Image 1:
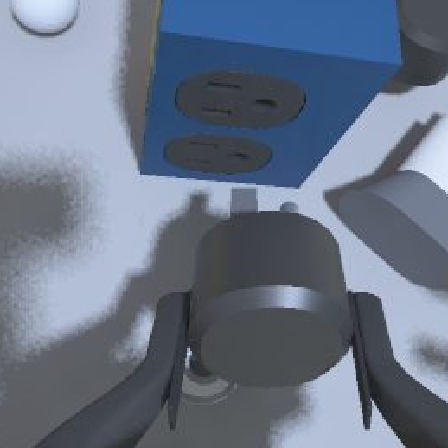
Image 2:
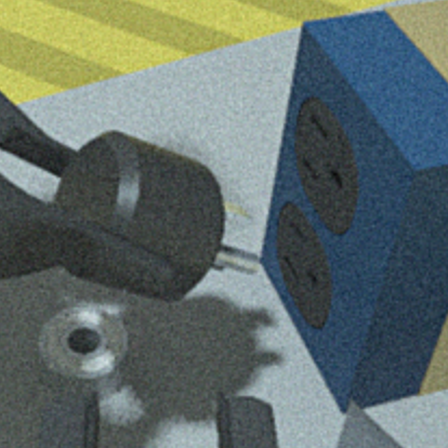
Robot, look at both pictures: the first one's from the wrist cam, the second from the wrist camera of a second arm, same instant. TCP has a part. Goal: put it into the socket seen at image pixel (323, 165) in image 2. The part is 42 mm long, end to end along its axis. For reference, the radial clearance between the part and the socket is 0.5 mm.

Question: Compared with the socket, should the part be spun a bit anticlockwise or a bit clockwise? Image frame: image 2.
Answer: clockwise

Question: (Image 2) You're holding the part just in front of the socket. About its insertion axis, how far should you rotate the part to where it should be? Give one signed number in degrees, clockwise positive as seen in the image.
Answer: +14°

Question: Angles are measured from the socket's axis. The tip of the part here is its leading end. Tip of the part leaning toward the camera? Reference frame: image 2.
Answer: No

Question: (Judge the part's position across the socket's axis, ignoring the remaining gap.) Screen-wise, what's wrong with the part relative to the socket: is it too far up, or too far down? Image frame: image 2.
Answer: It's too far down on the screen.

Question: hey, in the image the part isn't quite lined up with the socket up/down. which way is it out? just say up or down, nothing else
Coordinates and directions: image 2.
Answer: down

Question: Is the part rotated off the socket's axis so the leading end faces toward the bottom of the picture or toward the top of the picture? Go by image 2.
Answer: down

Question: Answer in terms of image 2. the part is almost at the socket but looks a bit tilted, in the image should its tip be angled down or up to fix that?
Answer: its tip should be angled up.

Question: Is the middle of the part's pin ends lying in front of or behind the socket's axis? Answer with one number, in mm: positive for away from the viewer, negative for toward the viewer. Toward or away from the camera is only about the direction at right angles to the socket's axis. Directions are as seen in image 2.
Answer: 2.8

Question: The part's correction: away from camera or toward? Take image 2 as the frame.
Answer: Toward the camera.
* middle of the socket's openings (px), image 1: (240, 103)
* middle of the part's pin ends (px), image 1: (265, 208)
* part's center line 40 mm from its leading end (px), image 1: (271, 341)
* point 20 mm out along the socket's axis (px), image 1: (238, 179)
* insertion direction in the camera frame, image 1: [0.00, -0.91, 0.41]
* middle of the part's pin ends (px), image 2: (243, 251)
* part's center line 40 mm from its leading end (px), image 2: (91, 202)
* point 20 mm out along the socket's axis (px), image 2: (242, 181)
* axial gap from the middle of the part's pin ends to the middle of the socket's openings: 22.1 mm
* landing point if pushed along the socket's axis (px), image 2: (332, 232)
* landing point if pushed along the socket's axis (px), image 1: (265, 128)

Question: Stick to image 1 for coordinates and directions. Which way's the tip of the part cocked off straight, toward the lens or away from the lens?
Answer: Away
